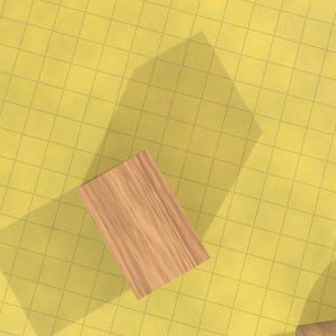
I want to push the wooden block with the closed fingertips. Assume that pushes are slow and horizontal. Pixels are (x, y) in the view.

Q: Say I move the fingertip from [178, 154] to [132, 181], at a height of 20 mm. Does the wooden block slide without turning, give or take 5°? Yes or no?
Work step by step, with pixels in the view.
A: In the view, it goes mostly left.
The center of mass is at [140, 220].
The push's line passes above the center of mass.
Pushing left, above the center of mass, turns it counterclockwise.
Answer: No
